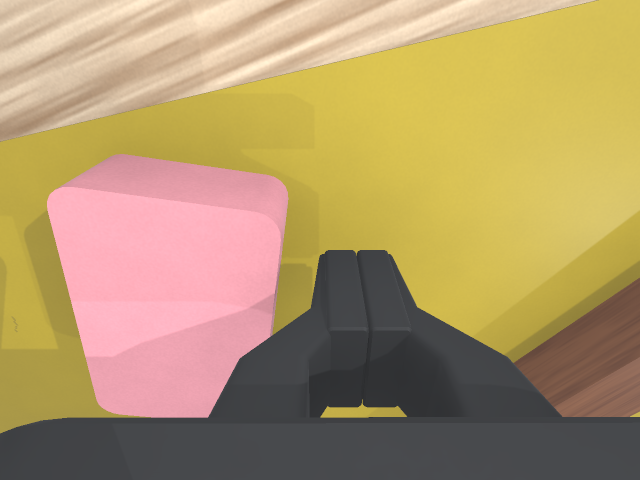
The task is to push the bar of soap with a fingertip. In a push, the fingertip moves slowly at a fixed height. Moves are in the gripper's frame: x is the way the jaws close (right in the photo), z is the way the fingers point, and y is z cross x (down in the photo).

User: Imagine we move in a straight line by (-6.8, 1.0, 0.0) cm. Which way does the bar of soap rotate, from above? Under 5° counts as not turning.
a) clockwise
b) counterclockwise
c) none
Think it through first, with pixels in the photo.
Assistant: The push goes from (354, 286) to (123, 312).
In the photo, it goes mostly left.
The center of mass is at (188, 303). Projected to the push's height, it's at (181, 317).
The push's line passes above the center of mass.
Pushing left, above the center of mass, turns it counterclockwise.
Answer: b

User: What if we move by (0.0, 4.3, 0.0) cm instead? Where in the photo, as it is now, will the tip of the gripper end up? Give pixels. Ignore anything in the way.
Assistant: (347, 385)

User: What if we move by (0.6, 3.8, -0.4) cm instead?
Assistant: (368, 386)
